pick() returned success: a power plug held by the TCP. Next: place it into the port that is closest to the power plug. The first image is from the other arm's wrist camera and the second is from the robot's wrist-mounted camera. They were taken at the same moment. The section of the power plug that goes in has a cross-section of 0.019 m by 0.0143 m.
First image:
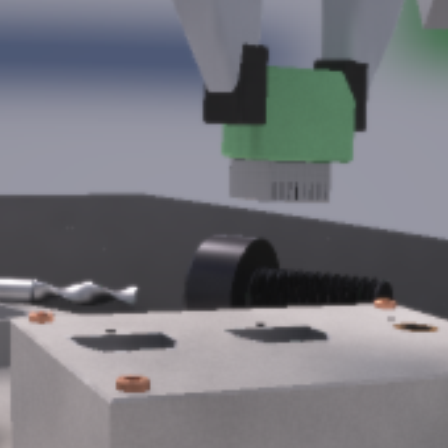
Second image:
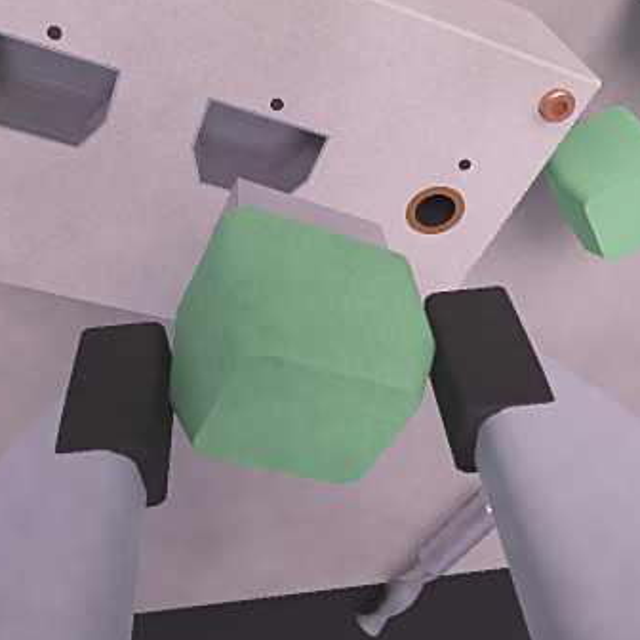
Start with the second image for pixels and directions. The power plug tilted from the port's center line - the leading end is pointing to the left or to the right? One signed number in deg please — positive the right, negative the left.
0
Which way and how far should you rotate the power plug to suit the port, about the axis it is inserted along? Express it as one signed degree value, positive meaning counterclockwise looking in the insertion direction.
+3°
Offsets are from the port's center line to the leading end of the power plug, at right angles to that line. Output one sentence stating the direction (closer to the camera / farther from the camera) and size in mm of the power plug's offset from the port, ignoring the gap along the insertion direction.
The power plug is 4 mm closer to the camera.
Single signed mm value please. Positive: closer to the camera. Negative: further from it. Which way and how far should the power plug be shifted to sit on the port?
-4
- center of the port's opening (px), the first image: [282, 334]
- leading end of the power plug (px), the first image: [284, 200]
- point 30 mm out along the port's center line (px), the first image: [288, 186]
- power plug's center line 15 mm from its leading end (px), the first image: [287, 126]
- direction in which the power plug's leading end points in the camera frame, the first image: [-0.04, 0.98, 0.17]
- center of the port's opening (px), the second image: [254, 157]
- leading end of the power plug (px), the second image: [287, 244]
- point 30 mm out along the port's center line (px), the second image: [260, 285]
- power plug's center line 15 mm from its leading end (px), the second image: [296, 333]
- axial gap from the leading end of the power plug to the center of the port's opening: 27 mm
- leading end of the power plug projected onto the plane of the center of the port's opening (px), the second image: [276, 134]
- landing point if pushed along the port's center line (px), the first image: [278, 329]
